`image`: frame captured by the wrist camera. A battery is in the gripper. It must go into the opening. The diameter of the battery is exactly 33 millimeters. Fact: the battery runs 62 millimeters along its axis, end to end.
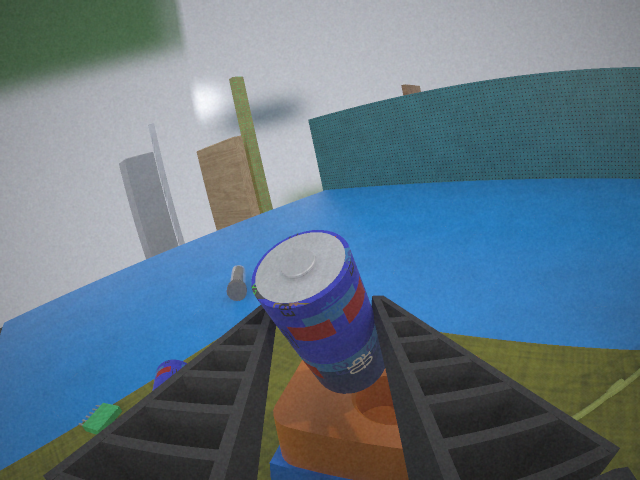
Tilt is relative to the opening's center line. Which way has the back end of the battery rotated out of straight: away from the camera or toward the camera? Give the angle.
Toward the camera, 22.6°
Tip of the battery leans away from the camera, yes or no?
Yes
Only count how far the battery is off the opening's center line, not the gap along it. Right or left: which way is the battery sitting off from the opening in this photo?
left
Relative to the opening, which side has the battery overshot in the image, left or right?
Left
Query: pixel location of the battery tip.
[350, 359]
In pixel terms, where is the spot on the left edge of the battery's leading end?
[315, 361]
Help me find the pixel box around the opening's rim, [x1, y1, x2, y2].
[355, 372, 425, 421]
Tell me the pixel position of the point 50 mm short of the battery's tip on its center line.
[310, 287]
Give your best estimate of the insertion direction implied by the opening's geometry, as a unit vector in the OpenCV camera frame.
[0.06, 0.94, 0.32]
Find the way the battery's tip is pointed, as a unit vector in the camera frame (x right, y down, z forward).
[0.34, 0.73, 0.60]
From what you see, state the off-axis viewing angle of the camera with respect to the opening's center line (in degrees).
44.8°
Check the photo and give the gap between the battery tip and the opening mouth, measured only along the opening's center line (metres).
0.023 m
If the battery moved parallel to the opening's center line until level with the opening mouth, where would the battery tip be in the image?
[350, 396]
